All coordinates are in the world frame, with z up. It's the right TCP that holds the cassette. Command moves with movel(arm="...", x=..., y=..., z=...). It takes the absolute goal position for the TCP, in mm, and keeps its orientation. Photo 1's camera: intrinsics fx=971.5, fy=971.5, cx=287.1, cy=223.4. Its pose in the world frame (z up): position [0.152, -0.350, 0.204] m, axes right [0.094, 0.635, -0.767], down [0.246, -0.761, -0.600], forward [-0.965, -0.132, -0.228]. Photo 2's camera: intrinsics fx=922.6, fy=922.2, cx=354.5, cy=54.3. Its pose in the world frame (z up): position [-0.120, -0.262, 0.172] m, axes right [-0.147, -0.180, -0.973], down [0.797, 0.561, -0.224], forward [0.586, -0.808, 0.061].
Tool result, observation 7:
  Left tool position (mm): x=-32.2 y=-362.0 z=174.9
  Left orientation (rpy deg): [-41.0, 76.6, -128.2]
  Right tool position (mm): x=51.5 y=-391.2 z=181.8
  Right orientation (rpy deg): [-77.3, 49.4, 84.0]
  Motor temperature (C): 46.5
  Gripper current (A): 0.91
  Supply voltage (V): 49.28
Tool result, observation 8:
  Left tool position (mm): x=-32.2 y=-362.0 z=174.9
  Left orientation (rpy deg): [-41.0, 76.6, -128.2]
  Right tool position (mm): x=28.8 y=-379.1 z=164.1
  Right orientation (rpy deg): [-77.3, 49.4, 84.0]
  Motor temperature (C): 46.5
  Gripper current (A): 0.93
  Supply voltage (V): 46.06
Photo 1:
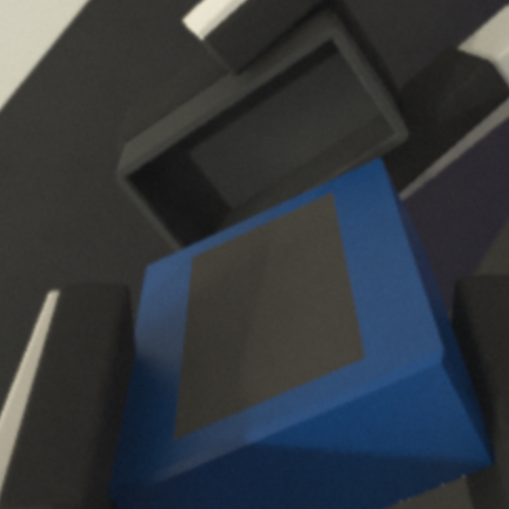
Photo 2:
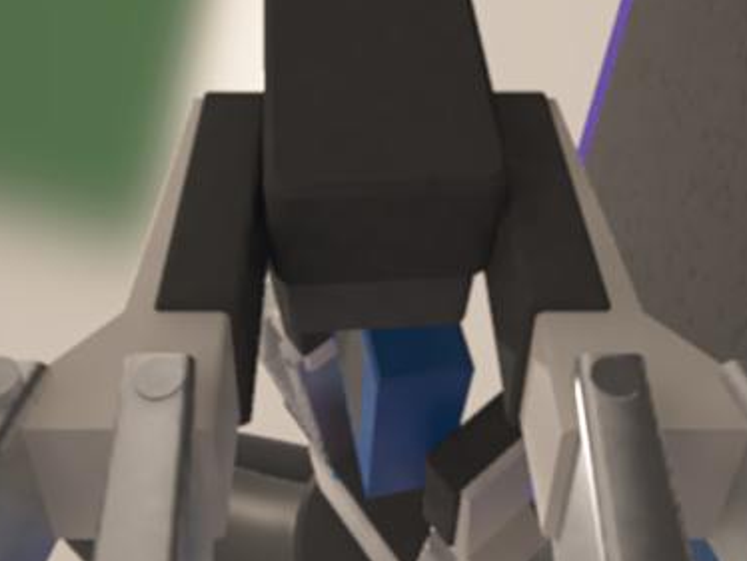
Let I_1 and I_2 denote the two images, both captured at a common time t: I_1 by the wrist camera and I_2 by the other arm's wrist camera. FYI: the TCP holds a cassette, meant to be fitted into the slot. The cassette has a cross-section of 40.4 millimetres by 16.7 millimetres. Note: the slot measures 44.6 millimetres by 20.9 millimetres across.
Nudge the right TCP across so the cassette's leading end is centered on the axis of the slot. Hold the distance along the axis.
movel(arm="right", x=29.8, y=-377.0, z=170.3)
